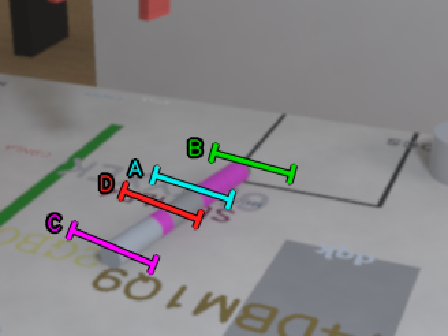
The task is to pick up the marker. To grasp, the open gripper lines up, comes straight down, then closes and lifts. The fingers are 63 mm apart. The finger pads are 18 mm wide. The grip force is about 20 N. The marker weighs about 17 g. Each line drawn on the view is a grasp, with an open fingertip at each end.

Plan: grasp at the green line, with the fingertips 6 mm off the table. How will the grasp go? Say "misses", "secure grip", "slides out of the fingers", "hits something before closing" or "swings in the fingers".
misses
